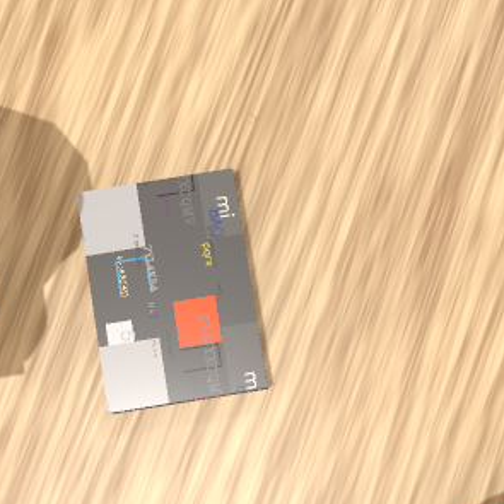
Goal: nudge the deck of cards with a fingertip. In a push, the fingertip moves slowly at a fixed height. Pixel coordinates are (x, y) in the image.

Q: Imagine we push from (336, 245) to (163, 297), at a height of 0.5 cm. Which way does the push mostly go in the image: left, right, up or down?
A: left

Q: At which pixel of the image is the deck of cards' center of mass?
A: (173, 291)

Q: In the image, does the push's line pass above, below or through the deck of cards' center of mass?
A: Through it

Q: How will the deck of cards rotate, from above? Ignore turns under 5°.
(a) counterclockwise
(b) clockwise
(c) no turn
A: c
